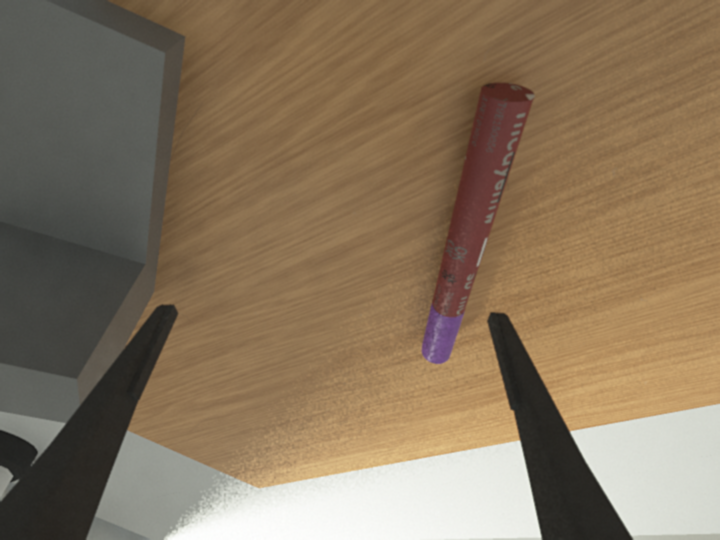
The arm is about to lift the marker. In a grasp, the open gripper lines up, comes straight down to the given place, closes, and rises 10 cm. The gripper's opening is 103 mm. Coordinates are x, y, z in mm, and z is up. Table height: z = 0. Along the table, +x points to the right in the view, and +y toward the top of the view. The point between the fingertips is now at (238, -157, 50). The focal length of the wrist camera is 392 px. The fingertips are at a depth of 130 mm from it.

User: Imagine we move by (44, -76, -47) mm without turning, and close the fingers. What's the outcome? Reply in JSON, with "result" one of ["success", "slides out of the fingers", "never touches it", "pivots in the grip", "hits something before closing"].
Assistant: {"result": "success"}
